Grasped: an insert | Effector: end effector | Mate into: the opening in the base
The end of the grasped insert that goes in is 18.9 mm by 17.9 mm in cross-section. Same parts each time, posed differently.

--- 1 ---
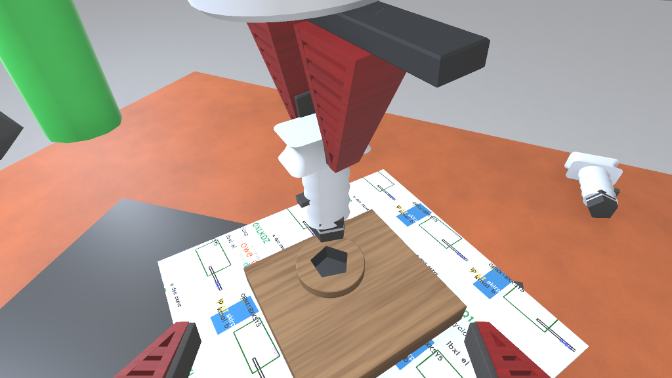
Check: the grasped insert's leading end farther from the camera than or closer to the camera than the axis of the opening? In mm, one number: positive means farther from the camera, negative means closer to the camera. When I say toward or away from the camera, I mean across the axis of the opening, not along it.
0.0
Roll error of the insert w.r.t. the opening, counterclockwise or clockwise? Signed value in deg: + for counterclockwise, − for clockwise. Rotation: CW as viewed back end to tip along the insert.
0
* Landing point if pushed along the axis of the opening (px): (330, 261)
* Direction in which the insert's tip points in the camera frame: [0.02, 0.75, 0.66]
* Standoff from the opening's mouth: 26.9 mm

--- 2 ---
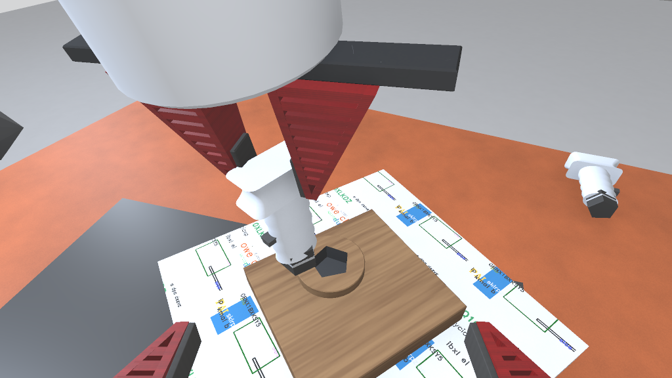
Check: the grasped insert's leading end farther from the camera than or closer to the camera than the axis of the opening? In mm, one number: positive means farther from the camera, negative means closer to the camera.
-8.8
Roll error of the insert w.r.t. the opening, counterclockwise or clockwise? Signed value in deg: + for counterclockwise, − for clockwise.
14
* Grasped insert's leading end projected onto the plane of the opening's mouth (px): (302, 277)
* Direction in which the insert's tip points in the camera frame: [0.09, 0.77, 0.63]
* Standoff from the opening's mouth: 14.9 mm
